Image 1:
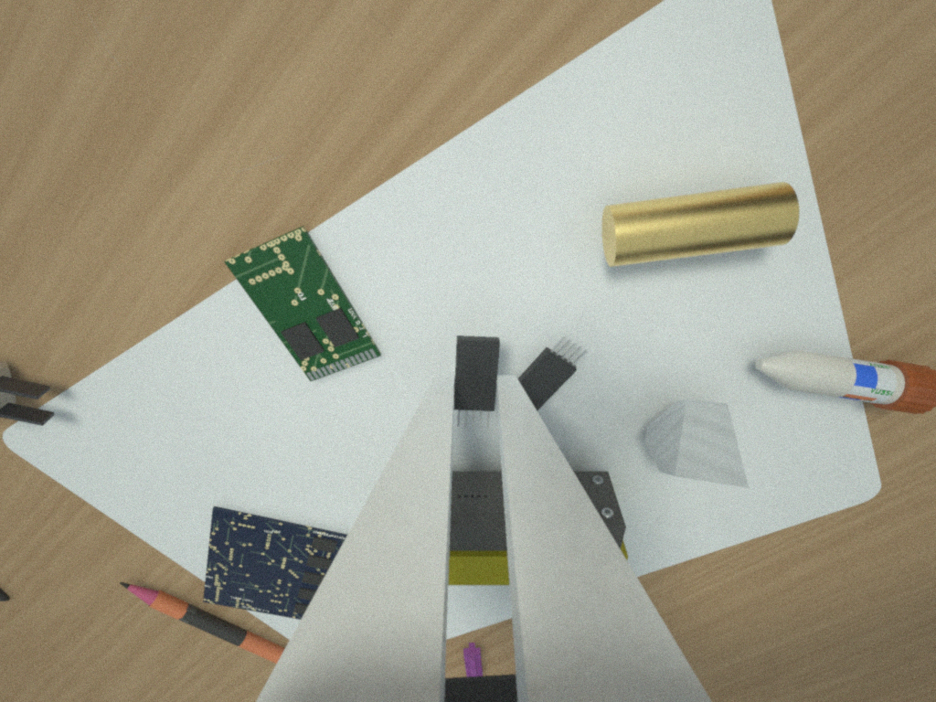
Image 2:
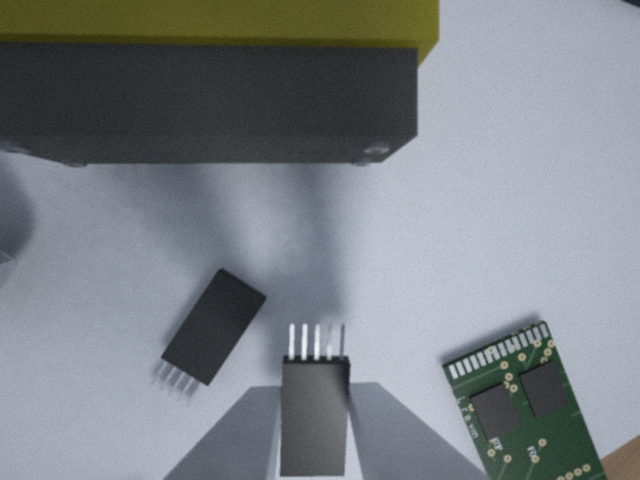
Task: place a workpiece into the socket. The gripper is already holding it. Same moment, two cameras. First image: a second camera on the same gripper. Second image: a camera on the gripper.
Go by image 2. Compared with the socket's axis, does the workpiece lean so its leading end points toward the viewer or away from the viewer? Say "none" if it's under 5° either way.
Toward

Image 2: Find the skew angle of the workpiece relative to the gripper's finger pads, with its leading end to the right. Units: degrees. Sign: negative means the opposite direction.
3

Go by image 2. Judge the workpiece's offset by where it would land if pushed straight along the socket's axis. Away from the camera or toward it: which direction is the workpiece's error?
Away from the camera.

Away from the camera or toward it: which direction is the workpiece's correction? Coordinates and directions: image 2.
Toward the camera.
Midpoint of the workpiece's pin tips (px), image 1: [472, 426]
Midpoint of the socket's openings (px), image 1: [472, 496]
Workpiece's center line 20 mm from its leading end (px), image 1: [476, 375]
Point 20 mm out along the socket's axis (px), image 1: [472, 457]
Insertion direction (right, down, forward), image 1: [0.00, 0.85, 0.53]
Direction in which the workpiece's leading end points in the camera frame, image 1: [-0.05, 0.90, 0.43]
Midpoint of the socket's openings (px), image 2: [315, 152]
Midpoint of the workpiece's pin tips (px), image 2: [317, 323]
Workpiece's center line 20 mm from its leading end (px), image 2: [314, 414]
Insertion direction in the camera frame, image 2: [-0.01, -1.00, -0.06]
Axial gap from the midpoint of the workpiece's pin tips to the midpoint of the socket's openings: 34 mm
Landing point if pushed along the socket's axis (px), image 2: [315, 153]
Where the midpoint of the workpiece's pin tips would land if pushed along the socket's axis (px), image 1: [472, 494]

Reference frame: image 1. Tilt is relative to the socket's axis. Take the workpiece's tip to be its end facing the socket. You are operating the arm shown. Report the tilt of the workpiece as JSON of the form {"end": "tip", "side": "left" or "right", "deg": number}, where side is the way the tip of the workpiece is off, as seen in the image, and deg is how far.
{"end": "tip", "side": "left", "deg": 3}

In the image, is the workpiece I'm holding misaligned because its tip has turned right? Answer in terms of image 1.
No

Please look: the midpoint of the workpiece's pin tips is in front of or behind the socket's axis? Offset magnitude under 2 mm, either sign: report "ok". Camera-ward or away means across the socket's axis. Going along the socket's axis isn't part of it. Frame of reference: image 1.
ok

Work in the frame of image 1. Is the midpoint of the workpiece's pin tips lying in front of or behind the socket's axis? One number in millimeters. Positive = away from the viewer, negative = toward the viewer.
1
